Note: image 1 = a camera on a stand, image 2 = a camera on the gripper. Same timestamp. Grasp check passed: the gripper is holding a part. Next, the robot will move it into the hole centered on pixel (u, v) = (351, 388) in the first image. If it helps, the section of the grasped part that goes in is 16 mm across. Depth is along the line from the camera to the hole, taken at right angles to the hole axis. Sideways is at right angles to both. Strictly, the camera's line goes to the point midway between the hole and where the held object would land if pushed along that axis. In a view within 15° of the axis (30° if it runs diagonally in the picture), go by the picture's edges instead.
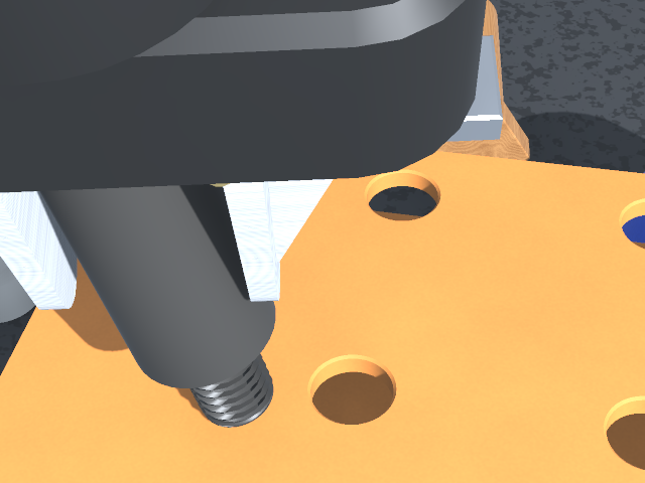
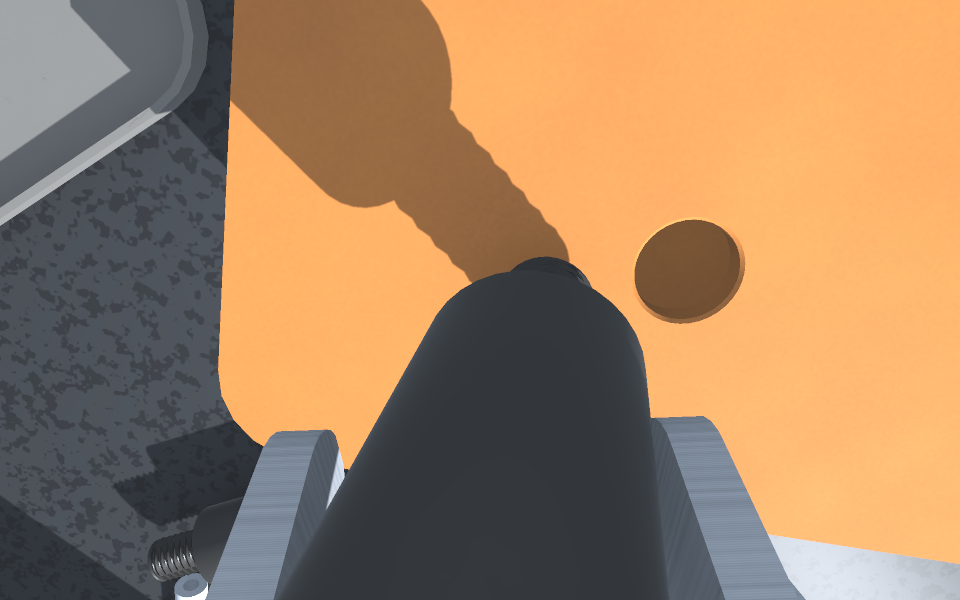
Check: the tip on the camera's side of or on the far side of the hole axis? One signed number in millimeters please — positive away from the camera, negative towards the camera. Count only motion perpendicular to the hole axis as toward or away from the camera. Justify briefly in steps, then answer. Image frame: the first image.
The first image: tip at (238, 397), hole at (351, 388)
The second image: tip at (546, 300), hole at (688, 272)
Let g be the gap along the axis, d the offset away from the first image's camera, and s the offset to the right in the first image
s ≈ -23.6 mm
In the first image it looks -0.7 mm out along the axis: 0.62 g + 0.78 d + 0.06 s = -0.7
In the second image it looks -11.3 mm out along the axis: 0.45 g - 0.7 d + 0.56 s = -11.3
Solving: g = 2.5 mm, d = -1.1 mm
=> -1.1
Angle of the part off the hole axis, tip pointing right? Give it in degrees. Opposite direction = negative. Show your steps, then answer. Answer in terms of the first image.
Tip at (238, 397)
50 mm back along its center line: (158, 235)
If it were straight, that would be at (211, 222)
The difference has a component of 54.2 px left
At about 5.65 px/mm, that's 54.2 / 5.65 = 9.6 mm
Its back end leans asin(9.6 / 50) = 11° that way, so its tip points right
=> 11
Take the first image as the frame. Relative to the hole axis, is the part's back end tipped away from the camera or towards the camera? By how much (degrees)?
towards, 1°
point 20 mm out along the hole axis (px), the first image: (349, 325)
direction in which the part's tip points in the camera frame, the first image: [0.23, 0.67, 0.71]
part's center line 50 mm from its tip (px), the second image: (499, 523)
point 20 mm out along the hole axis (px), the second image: (734, 321)
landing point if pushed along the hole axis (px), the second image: (545, 294)
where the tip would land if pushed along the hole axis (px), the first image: (239, 404)
